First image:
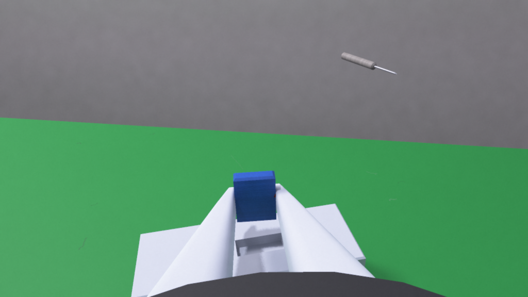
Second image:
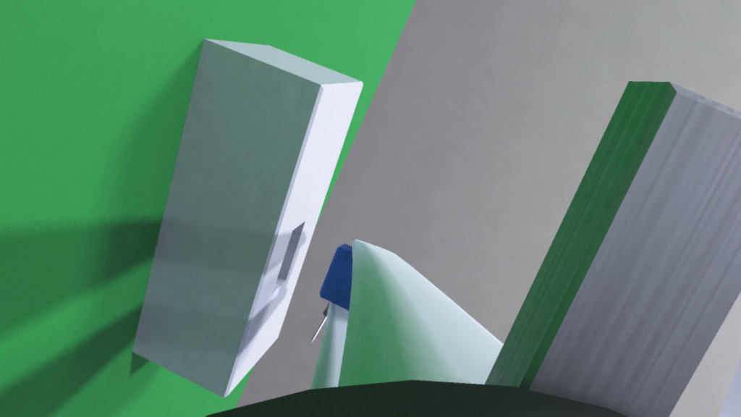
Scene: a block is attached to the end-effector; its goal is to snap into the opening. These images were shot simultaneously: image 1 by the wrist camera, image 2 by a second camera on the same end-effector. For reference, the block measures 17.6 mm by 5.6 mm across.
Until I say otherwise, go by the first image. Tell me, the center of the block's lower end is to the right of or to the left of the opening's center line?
left
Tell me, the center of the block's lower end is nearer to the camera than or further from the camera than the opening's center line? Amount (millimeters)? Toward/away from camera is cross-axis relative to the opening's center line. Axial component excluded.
further, 3.2 mm
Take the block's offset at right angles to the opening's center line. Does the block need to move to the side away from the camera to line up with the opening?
No
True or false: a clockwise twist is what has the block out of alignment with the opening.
True
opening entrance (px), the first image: x=260, y=244
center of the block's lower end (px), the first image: x=256, y=218
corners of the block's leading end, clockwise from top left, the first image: x=239, y=216, x=273, y=214, x=274, y=219, x=239, y=222
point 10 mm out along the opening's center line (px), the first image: x=258, y=228
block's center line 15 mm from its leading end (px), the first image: x=255, y=192
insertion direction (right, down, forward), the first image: [0.05, 0.86, 0.50]
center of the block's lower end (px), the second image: x=330, y=268
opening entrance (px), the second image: x=289, y=256
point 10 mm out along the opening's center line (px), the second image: x=317, y=269
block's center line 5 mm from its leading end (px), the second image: x=344, y=275
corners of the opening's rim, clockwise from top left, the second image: x=292, y=230, x=305, y=220, x=285, y=280, x=272, y=293
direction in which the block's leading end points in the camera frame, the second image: [-0.90, -0.40, 0.16]
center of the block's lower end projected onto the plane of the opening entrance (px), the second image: x=293, y=252
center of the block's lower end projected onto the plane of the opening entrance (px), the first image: x=258, y=239
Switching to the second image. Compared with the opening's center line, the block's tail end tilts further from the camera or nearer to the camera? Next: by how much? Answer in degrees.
nearer, 1.0°
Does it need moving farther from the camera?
No.
